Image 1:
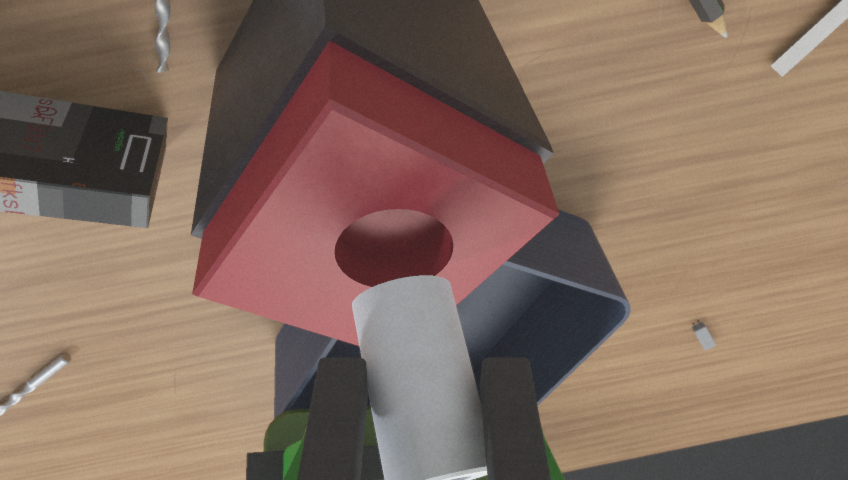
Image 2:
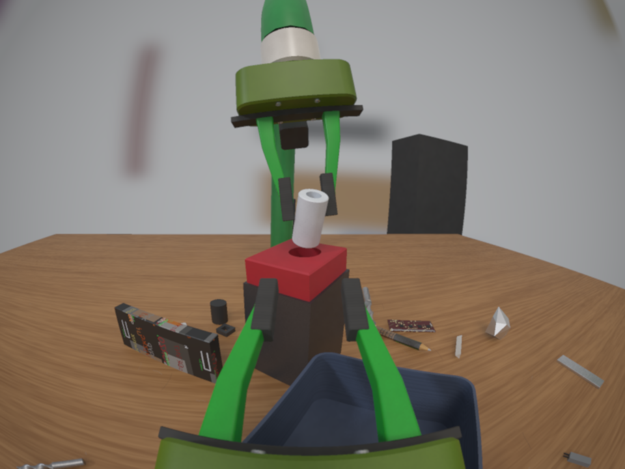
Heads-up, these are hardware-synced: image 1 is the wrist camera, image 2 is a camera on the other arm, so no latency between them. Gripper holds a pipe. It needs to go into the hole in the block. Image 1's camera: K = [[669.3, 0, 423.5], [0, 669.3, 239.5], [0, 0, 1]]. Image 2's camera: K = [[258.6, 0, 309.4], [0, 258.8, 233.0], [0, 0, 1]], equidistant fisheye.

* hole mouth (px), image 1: x=394, y=251
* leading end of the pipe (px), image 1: x=401, y=296
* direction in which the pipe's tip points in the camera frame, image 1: [-0.22, -0.89, 0.40]
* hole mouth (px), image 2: x=304, y=251
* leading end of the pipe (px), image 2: x=305, y=239
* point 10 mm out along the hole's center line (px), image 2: x=304, y=241
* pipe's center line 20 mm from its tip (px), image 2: x=309, y=221
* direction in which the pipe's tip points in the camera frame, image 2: [-0.15, 0.83, 0.53]
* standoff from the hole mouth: 12.8 mm
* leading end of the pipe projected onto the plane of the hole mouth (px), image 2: x=306, y=252
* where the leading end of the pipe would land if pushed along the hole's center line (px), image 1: x=398, y=258

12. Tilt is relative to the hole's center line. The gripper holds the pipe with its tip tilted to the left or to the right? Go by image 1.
The tip is tilted to the left.

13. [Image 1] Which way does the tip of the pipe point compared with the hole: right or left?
Left

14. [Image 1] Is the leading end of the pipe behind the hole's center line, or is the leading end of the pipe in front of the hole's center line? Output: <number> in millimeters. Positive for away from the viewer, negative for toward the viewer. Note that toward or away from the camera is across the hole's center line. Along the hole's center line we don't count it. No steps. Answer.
+2.9

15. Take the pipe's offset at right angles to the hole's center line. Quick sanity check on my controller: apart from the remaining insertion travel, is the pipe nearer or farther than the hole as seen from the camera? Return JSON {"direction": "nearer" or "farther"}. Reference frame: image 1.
{"direction": "farther"}

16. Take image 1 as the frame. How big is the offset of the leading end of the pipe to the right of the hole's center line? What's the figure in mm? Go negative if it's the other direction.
+0.8

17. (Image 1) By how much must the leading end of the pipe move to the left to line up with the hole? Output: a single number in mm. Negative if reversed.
+0.8

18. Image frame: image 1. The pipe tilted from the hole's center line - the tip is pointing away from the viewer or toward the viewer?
toward

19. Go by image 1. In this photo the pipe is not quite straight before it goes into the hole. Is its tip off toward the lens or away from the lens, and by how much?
Toward the lens, 18°

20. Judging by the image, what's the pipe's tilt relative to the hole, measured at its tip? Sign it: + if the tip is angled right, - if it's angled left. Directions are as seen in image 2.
-9°

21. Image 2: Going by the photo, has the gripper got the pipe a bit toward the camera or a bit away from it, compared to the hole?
A bit toward the camera, 2.8 mm.

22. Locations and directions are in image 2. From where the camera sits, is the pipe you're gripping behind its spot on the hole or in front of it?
In front
